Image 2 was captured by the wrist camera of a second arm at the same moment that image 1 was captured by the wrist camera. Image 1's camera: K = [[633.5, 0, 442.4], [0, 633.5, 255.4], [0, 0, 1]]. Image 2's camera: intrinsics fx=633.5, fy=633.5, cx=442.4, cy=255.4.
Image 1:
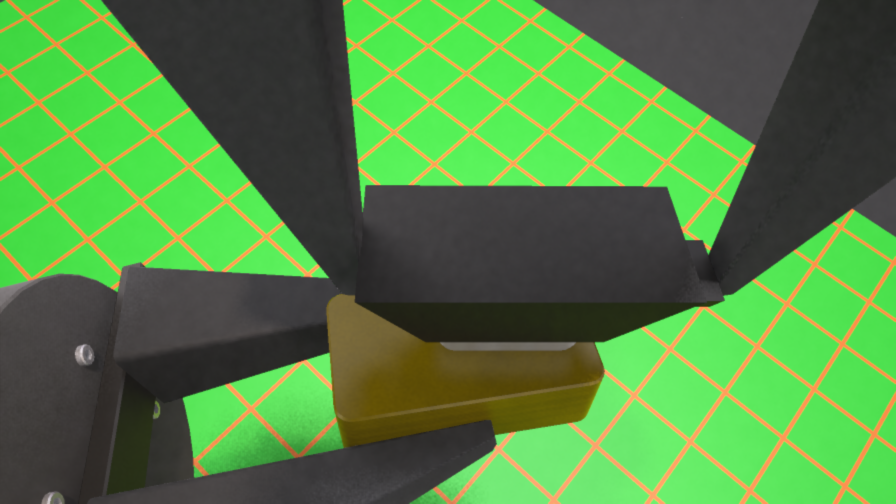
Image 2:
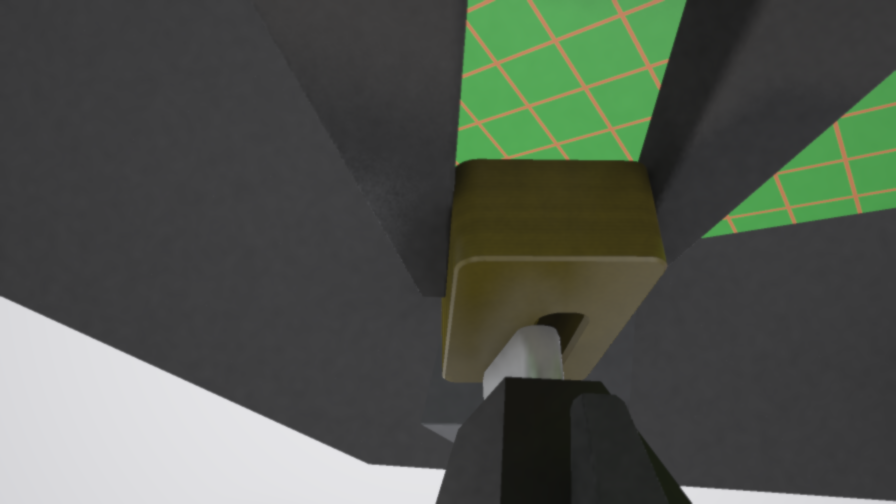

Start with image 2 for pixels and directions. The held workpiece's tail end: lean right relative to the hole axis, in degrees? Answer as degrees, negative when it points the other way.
0
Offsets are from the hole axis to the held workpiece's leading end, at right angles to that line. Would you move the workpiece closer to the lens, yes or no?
Yes
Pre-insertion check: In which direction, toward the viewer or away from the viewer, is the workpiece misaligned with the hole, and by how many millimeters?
Away from the viewer, 2.2 mm
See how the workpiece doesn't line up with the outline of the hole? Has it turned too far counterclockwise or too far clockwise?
clockwise
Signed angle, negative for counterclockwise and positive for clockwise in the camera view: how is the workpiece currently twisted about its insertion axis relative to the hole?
9°
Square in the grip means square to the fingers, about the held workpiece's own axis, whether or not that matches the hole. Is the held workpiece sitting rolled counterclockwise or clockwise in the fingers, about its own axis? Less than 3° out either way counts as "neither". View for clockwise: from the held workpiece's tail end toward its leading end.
neither
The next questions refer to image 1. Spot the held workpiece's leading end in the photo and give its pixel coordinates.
(506, 336)
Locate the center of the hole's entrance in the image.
(485, 317)
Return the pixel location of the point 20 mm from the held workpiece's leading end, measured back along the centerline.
(517, 278)
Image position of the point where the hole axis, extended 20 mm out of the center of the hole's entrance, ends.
(493, 258)
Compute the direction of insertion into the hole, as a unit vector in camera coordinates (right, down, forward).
[-0.02, 0.64, 0.77]
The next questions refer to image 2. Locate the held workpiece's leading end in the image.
(517, 354)
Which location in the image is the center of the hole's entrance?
(549, 347)
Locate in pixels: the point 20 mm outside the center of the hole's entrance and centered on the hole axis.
(560, 457)
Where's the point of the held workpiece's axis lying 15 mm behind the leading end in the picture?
(523, 433)
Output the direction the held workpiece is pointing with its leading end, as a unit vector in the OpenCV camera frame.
[-0.02, -0.87, 0.49]
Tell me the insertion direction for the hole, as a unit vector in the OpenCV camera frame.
[-0.02, -0.87, 0.49]
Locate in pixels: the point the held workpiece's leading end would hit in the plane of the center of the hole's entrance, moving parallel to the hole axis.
(517, 353)
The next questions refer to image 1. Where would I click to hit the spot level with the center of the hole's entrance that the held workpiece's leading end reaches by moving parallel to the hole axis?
(506, 336)
